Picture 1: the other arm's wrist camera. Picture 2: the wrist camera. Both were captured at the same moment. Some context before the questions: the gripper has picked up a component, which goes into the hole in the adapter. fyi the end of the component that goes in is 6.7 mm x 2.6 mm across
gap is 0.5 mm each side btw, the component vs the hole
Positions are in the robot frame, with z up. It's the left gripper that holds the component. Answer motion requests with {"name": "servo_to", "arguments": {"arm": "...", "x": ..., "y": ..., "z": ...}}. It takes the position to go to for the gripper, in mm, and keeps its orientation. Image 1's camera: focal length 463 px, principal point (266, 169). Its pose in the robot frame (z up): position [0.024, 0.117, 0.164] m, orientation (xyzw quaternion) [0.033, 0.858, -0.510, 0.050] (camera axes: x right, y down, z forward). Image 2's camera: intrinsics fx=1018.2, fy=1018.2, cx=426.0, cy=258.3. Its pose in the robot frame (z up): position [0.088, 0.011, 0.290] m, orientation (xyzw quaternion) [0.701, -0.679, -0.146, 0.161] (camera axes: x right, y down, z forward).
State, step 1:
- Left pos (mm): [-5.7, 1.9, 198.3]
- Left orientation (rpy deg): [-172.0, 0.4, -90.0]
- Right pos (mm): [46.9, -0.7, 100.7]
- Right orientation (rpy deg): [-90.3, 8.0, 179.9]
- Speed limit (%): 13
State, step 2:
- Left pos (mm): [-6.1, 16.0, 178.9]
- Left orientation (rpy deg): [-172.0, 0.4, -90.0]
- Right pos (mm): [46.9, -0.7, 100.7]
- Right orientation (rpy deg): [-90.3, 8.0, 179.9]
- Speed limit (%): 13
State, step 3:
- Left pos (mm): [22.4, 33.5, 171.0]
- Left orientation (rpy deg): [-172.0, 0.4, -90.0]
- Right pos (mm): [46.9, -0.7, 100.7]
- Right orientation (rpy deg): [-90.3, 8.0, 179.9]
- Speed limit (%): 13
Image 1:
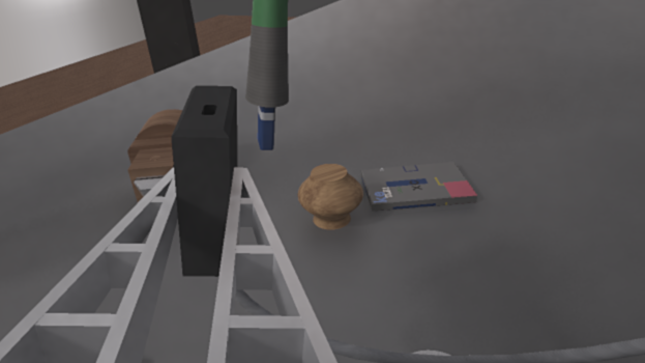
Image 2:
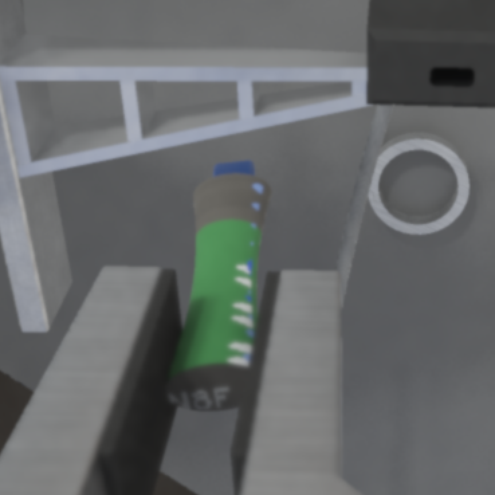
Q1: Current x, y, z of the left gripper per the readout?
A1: [22.4, 33.5, 171.0]

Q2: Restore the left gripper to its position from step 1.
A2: {"name": "servo_to", "arguments": {"arm": "left", "x": -5.7, "y": 1.9, "z": 198.3}}
